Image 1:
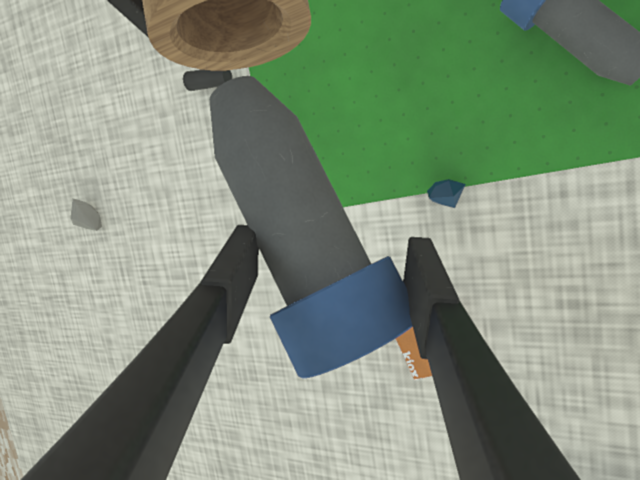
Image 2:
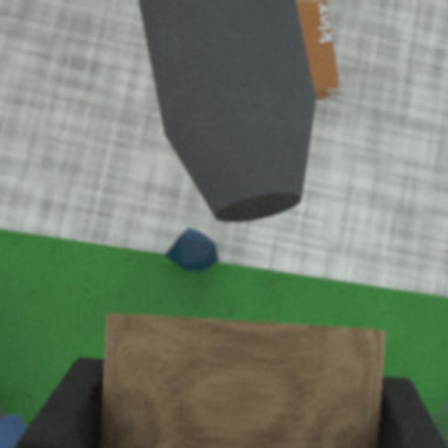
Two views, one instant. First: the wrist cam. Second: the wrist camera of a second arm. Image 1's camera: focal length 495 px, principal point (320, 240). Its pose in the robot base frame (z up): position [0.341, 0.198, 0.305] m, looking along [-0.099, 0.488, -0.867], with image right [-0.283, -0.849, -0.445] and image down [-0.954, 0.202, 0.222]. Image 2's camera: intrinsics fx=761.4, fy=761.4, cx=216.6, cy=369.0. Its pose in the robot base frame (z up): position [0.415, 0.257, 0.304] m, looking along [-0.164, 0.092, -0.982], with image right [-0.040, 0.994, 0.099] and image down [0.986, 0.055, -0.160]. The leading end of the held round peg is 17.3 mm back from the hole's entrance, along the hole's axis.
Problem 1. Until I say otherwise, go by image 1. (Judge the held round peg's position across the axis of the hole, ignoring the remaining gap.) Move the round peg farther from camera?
Yes
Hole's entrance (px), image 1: (232, 32)
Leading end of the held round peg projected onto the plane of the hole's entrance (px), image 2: (251, 322)
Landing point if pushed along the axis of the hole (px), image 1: (222, 29)
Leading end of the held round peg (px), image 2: (258, 208)
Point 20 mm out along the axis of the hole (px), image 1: (244, 103)
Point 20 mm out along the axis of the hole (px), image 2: (253, 194)
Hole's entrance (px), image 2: (245, 321)
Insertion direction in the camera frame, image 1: [-0.18, -0.98, 0.10]
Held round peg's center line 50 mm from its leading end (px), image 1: (318, 262)
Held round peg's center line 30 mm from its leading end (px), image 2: (220, 21)
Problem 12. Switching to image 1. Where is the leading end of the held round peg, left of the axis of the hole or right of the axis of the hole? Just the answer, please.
Left
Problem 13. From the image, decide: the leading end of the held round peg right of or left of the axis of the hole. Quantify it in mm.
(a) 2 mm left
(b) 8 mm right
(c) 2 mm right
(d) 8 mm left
a
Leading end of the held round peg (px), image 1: (233, 91)
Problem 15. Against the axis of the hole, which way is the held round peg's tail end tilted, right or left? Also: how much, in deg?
Right, 16.1 degrees
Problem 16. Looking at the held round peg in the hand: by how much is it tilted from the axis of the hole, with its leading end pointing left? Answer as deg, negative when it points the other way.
16.1
